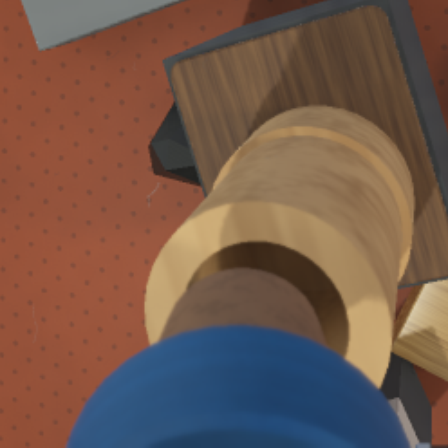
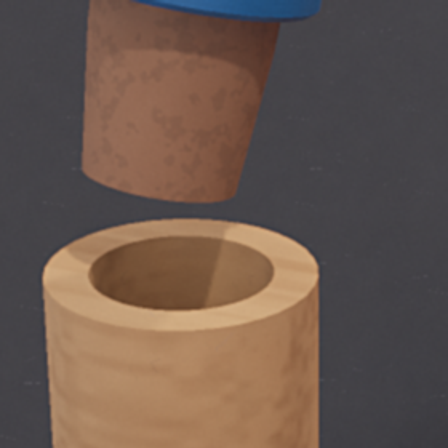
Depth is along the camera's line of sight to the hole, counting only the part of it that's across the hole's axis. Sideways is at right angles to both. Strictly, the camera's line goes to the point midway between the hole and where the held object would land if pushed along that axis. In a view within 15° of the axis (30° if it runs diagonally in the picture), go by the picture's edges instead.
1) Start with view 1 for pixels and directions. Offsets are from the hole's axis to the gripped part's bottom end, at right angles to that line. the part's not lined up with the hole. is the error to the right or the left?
to the left
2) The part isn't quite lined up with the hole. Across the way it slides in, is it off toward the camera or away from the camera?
toward
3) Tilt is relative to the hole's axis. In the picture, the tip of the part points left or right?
left
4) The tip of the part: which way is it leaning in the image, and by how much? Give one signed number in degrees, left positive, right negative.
12°
